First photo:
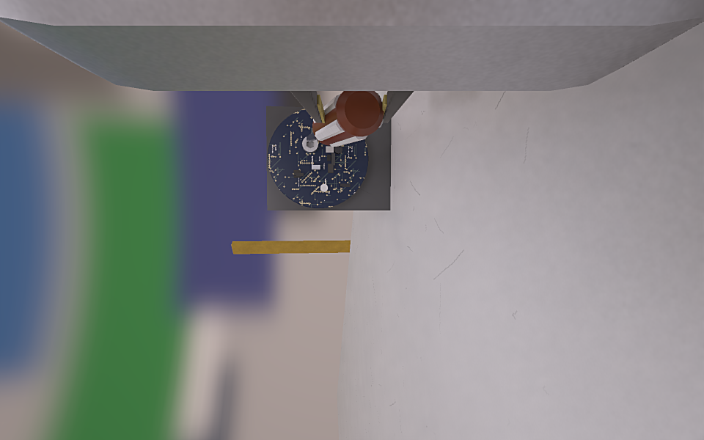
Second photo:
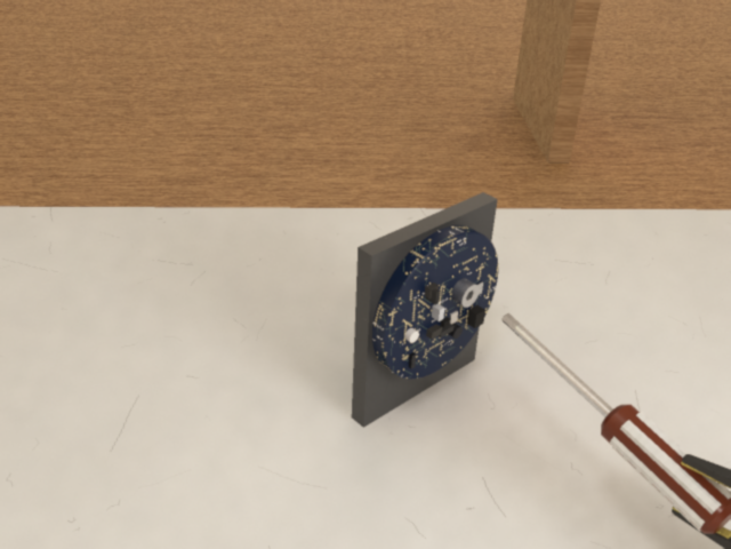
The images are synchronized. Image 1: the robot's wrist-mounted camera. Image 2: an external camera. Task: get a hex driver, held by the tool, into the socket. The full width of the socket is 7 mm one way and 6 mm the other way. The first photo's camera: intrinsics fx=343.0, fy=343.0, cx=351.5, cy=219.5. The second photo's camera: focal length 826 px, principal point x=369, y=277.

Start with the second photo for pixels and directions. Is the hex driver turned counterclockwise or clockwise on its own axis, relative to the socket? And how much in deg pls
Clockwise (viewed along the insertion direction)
Can't tell exactly from this view: somewhere between 26° clockwise and 9° counterclockwise. A closer look or another angle would help.
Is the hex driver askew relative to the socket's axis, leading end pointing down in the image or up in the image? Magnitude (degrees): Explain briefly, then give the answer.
Leading end at x=505, y=316
50 mm back along its center line: x=568, y=375
If it were straight, that would be at x=578, y=360
The difference has a component of 17.8 px down in the image
At about 1.89 px/mm, that's 17.8 / 1.89 = 9.4 mm
Its back end leans asin(9.4 / 50) = 11° that way, so its leading end points up in the image
=> 11° up
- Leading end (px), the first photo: x=309, y=138
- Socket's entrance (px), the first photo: x=310, y=143
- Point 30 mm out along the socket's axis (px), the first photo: x=309, y=137
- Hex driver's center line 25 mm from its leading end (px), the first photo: x=314, y=136
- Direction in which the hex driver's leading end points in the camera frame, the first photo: [-0.27, -0.14, 0.95]
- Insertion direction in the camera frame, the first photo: [-0.10, -0.05, 0.99]
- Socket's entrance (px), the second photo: x=470, y=296
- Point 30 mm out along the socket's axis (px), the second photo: x=510, y=320
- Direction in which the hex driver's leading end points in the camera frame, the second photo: [-0.58, -0.60, 0.55]
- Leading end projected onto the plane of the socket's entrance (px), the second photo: x=470, y=296
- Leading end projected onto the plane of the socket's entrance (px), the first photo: x=310, y=143
